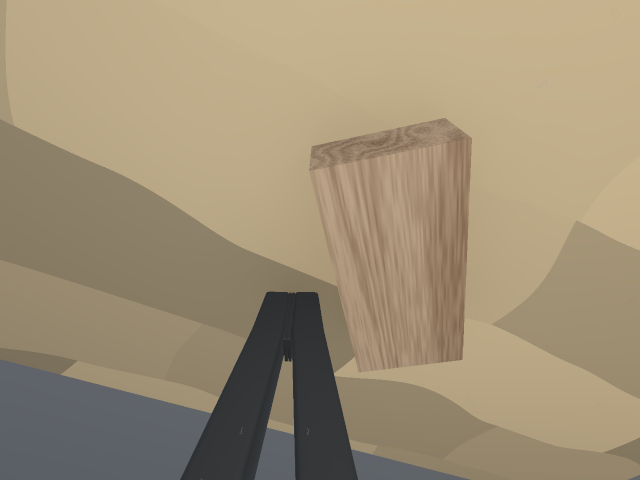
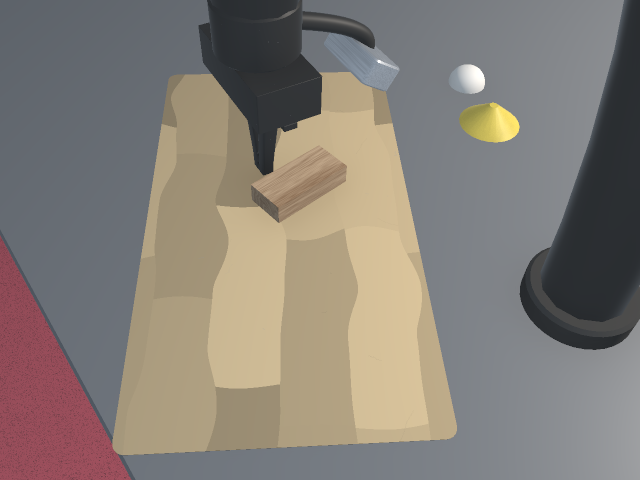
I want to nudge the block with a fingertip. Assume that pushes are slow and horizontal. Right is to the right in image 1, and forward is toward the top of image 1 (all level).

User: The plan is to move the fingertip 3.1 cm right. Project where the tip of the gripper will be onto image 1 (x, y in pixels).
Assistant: [377, 304]

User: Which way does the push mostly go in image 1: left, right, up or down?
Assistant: right

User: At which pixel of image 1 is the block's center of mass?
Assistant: [395, 264]

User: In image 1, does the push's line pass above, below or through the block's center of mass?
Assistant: Below it

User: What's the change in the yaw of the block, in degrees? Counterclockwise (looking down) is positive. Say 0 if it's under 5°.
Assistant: 27

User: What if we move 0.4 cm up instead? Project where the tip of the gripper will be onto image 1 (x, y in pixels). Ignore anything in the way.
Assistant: [291, 310]

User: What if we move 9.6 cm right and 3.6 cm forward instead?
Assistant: [610, 216]

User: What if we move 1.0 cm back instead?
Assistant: [293, 322]
